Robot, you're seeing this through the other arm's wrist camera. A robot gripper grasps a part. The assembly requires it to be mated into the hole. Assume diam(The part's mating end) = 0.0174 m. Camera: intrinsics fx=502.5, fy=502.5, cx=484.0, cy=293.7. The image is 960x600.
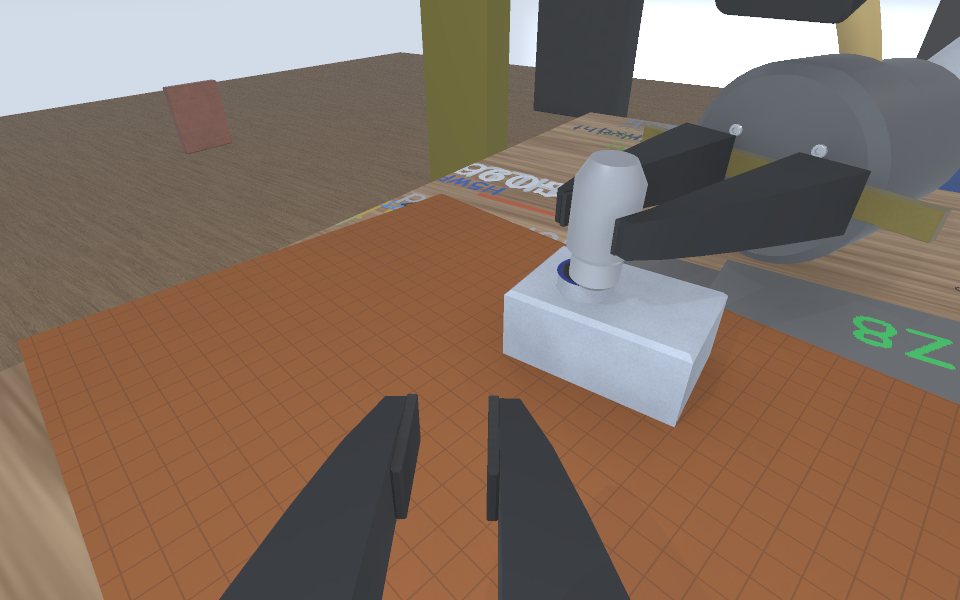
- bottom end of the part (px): (593, 281)
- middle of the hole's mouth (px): (587, 271)
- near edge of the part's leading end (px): (591, 290)
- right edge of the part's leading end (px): (610, 283)
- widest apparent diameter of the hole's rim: 51 px
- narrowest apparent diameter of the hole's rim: 25 px
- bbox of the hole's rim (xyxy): [562, 259, 612, 284]
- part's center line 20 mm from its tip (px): (602, 230)
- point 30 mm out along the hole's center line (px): (597, 193)
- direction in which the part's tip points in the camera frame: [-0.02, 0.81, 0.58]

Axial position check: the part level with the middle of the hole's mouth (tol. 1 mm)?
yes
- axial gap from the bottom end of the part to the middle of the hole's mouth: 1 mm
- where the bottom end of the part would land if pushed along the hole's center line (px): (592, 283)
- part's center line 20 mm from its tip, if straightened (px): (600, 228)

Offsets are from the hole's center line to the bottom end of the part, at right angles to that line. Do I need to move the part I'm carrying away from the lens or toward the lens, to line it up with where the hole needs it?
I need to move it away from the lens.

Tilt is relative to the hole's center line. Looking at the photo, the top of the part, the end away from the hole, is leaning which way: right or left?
right

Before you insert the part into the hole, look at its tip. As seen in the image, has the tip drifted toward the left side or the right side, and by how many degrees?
The left side, 1.8 degrees

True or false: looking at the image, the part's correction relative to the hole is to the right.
False

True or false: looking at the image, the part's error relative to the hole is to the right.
True
